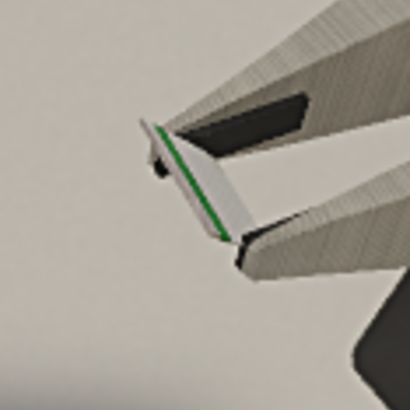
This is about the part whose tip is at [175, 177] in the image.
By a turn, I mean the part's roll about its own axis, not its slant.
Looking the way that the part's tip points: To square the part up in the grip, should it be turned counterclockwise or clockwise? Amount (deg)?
clockwise, 11°
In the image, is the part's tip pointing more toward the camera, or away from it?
toward
